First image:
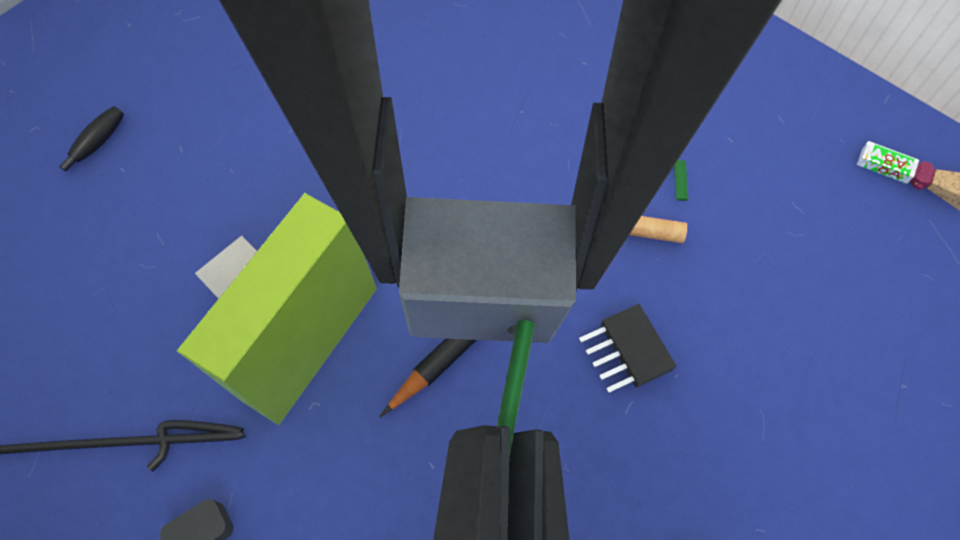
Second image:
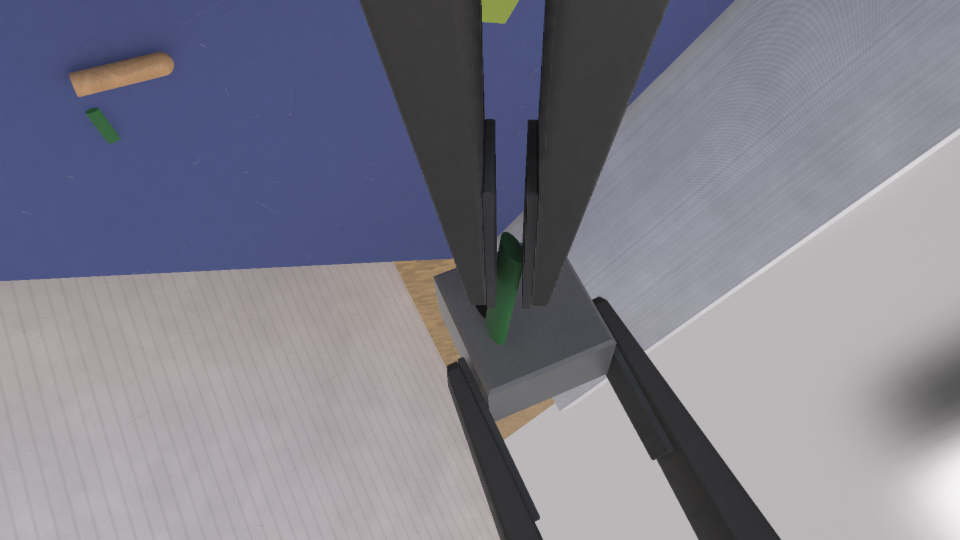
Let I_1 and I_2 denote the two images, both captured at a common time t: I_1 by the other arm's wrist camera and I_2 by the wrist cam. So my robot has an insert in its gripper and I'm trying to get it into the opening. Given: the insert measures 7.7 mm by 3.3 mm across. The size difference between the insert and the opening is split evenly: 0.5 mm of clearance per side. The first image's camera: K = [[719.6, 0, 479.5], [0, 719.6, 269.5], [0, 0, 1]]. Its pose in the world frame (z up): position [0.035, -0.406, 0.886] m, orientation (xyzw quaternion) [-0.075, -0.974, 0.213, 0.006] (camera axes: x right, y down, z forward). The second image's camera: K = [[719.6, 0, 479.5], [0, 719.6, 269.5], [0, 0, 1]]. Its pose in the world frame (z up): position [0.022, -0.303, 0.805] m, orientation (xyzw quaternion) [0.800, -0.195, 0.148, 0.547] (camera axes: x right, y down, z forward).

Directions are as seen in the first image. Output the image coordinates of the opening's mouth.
(518, 330)
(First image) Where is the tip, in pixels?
(526, 324)
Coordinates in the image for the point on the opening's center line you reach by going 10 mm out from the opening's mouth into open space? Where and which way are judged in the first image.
(517, 381)
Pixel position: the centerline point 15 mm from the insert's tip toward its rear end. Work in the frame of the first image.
(509, 405)
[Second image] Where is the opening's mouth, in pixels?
(485, 303)
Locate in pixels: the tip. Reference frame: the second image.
(495, 330)
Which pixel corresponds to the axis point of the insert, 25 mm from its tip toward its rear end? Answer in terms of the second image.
(510, 258)
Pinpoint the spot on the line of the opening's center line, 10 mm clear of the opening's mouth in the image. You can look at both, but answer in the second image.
(483, 281)
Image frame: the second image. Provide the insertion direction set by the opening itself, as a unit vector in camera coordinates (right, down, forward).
[0.04, 0.50, 0.86]
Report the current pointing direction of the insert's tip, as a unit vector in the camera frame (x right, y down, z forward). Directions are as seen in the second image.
[-0.10, 0.60, 0.79]
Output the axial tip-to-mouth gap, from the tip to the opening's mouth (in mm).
0.5 mm
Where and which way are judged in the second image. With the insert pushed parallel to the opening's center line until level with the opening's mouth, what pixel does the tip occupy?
(495, 331)
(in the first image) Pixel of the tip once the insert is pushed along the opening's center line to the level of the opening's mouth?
(526, 321)
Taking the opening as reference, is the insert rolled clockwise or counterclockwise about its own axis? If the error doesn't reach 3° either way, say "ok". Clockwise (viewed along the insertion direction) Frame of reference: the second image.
ok
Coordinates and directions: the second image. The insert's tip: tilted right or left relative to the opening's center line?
left
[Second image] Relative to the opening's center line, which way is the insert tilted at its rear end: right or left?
right
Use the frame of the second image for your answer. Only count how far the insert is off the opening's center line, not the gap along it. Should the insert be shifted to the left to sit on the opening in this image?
Yes
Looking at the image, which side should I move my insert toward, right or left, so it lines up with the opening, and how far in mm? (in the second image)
Left, 1.9 mm
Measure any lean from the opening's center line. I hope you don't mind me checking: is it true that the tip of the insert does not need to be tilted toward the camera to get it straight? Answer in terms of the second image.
Yes
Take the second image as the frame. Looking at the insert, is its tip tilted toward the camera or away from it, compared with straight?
toward
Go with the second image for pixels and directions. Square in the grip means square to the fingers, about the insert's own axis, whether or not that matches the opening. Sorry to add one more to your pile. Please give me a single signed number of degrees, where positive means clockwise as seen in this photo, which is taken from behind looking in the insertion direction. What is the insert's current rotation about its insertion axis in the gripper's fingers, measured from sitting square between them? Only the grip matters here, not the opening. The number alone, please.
-26
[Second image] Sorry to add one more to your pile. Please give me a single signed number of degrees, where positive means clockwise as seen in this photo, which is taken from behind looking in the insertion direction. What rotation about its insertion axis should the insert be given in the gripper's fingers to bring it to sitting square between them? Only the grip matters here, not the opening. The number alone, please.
26
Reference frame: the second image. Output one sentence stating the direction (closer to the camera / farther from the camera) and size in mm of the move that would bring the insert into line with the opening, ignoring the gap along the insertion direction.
Move it 6.9 mm farther from the camera.
